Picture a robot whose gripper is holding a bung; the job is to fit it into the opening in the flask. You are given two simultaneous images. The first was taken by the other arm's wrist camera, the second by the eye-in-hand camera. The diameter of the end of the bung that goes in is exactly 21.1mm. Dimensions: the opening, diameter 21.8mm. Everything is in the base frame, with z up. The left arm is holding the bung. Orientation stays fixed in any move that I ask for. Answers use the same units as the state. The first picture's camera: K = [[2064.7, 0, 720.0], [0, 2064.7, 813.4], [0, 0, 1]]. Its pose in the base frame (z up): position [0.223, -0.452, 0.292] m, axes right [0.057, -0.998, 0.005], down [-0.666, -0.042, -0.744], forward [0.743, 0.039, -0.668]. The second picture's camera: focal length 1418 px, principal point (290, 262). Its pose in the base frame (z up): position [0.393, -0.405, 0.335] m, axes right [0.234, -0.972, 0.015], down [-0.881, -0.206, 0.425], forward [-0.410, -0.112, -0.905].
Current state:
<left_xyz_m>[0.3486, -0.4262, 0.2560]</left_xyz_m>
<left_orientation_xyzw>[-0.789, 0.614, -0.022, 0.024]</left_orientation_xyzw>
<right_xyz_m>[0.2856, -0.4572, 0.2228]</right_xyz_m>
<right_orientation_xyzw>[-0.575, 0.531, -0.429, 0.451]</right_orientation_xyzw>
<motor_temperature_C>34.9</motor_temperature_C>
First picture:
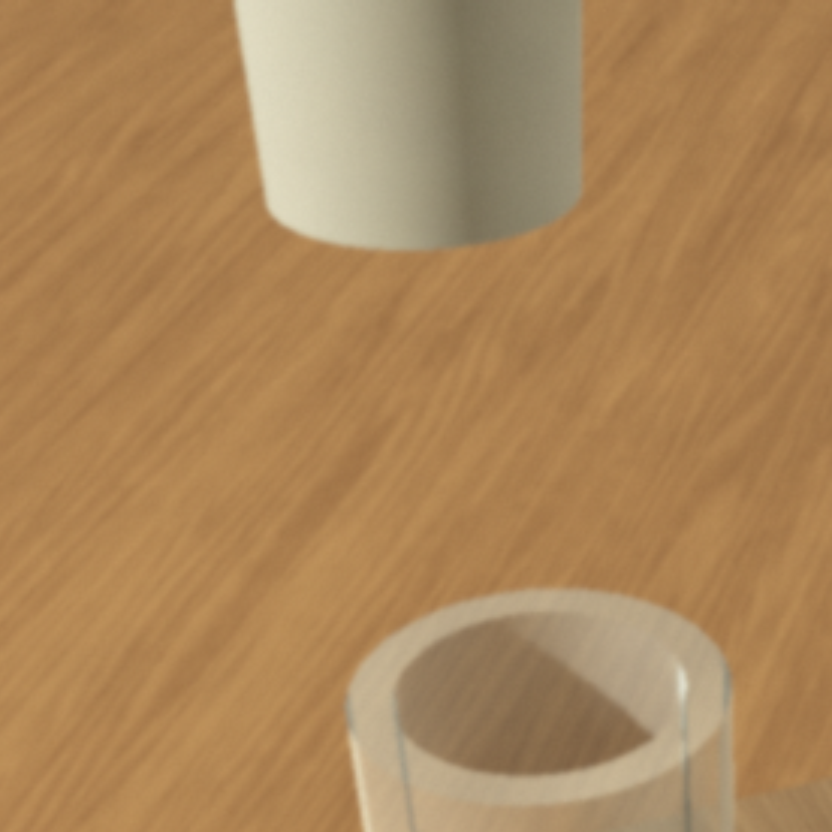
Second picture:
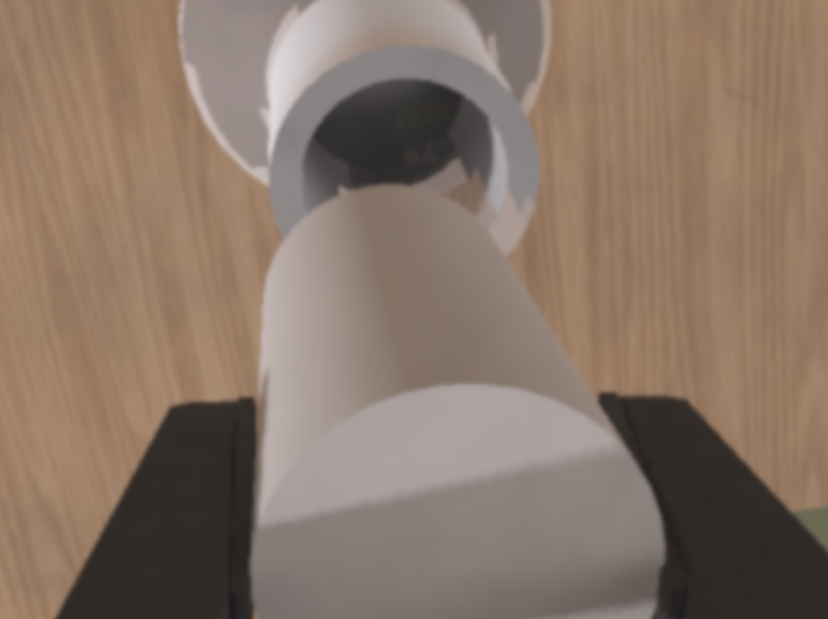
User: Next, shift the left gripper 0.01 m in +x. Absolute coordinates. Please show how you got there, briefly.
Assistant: Now at [0.3486, -0.4262, 0.2560]
Move by [0.0100, 0.0000, 0.0000]
x: 0.3486 + 0.0100 = 0.3586
y: -0.4262 + 0.0000 = -0.4262
z: 0.2560 + 0.0000 = 0.2560
=> [0.3586, -0.4262, 0.2560]
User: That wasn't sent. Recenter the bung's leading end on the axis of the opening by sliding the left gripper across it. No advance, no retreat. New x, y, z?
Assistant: [0.3483, -0.4307, 0.2562]
